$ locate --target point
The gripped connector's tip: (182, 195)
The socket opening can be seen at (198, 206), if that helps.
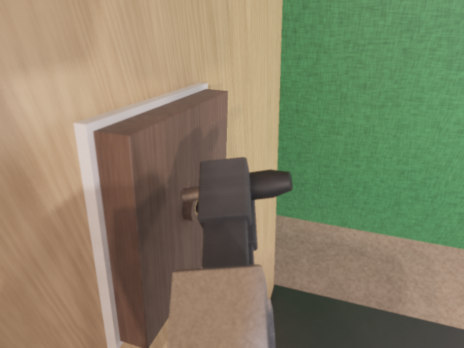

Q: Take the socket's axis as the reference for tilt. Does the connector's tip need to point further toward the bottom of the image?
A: No

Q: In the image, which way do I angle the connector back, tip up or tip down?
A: Tip up

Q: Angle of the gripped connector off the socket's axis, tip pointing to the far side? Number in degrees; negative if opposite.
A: 6

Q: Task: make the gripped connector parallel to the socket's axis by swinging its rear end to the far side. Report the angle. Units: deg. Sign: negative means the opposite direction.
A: 6

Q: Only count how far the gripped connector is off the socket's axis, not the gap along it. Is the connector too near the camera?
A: Yes
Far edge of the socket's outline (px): (200, 206)
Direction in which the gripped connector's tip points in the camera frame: [-0.94, 0.13, 0.32]
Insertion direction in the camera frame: [-0.95, -0.15, 0.27]
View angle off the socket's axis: 69 degrees
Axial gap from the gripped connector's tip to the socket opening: 2 mm
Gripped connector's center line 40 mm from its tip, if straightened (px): (281, 213)
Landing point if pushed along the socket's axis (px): (179, 194)
